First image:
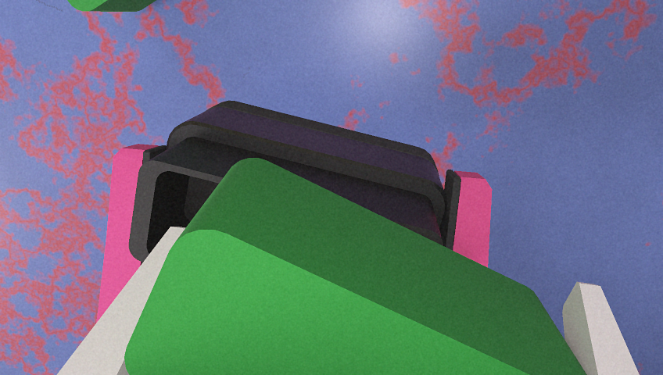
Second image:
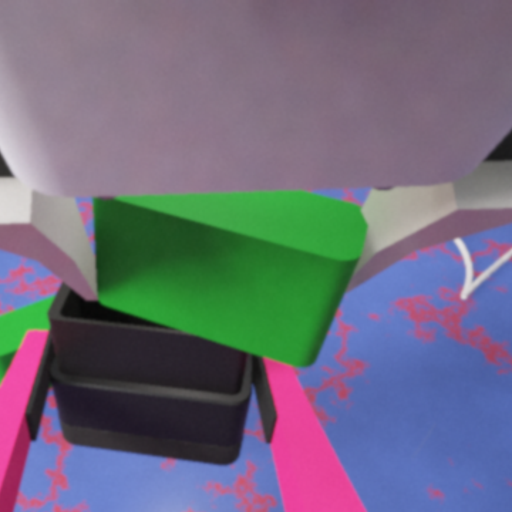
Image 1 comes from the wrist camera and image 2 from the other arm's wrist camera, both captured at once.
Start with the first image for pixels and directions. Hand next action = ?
Swing the grasped lid's tail end 3° left, pivoting on its leading end. Twist it 13° counterclockwise, as seen from its tail end. Shift the grasped lid 14.7 mm left and 1.3 mm to the near side. Then slide it straight on.
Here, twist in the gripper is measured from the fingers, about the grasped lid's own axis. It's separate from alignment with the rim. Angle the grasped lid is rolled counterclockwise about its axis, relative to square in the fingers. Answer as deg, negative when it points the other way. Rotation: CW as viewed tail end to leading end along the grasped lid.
-22
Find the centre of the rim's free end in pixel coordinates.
[281, 246]
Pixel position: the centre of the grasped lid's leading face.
[367, 281]
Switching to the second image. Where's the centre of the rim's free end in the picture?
[152, 305]
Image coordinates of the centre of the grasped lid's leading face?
[211, 307]
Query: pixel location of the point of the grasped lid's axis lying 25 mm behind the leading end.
[226, 215]
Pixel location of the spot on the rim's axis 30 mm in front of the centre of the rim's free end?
[150, 193]
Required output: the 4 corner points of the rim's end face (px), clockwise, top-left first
[65, 274], [253, 294], [251, 341], [43, 318]
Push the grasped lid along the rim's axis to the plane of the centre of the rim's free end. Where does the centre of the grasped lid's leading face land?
[210, 315]
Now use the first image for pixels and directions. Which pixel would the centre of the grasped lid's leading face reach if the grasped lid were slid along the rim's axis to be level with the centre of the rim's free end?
[367, 275]
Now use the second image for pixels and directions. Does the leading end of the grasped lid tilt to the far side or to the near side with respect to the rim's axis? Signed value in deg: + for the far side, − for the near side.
1
